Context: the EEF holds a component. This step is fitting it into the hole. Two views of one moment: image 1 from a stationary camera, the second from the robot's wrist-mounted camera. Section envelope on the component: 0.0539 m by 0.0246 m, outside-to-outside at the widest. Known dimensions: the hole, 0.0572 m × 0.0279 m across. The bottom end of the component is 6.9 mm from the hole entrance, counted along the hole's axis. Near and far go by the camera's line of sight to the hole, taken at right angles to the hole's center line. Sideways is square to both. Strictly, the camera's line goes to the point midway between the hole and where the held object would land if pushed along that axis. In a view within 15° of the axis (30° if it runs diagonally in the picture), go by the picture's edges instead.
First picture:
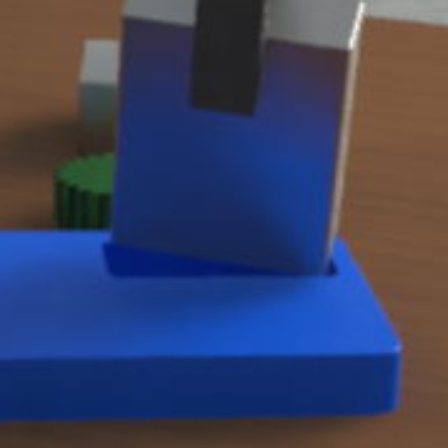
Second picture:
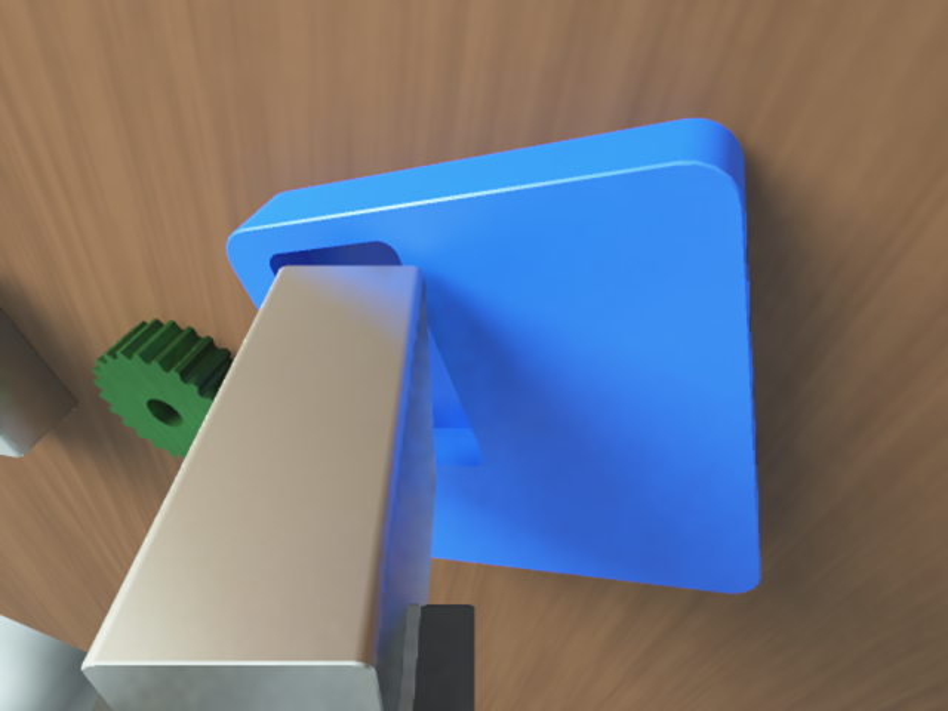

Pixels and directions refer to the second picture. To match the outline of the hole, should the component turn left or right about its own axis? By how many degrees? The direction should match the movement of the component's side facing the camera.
left, 17.1°

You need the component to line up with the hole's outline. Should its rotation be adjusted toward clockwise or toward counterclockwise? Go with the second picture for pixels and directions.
It should be adjusted toward counterclockwise.
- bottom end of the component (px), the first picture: (224, 232)
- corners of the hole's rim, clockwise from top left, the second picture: (263, 255), (391, 238), (487, 467), (380, 461)
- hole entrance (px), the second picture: (384, 370)
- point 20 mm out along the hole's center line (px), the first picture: (221, 182)
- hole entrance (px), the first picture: (218, 258)

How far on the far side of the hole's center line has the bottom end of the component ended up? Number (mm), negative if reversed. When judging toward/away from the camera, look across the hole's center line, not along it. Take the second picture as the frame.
-0.9

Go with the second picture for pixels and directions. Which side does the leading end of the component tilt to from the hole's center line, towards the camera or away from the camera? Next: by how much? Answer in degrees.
away, 12.7°

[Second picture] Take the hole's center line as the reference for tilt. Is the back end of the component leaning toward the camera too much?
Yes

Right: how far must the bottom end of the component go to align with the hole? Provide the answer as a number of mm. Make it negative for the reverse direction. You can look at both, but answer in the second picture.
1.0
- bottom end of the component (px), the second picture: (367, 388)
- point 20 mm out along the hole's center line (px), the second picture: (339, 443)

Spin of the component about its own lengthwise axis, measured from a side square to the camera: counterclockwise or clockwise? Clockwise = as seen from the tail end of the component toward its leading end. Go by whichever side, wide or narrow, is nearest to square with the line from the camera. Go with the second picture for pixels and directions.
counterclockwise
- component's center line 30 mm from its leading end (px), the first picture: (233, 132)

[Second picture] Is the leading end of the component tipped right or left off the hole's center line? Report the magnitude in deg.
left, 13.3°

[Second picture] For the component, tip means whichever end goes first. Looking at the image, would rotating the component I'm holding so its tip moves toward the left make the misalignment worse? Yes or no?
Yes
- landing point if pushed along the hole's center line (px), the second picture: (382, 365)
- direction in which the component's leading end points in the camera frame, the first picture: [-0.07, 0.80, 0.59]
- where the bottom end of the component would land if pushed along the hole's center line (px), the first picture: (223, 258)
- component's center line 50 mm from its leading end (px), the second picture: (314, 642)

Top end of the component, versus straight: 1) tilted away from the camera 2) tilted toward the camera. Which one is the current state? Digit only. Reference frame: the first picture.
2
